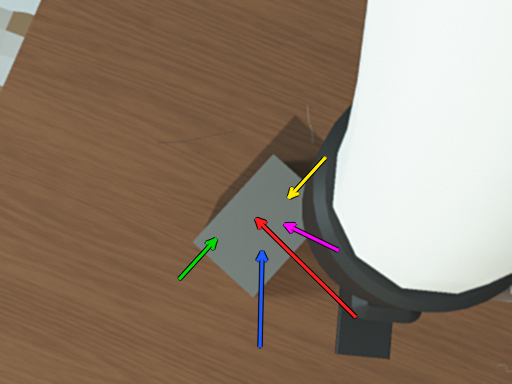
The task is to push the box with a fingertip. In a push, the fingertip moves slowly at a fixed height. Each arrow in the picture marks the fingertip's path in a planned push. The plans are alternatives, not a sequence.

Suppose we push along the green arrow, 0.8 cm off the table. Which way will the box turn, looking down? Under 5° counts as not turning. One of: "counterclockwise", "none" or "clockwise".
clockwise

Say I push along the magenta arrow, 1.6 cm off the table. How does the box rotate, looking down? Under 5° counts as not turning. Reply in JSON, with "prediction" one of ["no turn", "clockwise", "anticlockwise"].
{"prediction": "anticlockwise"}
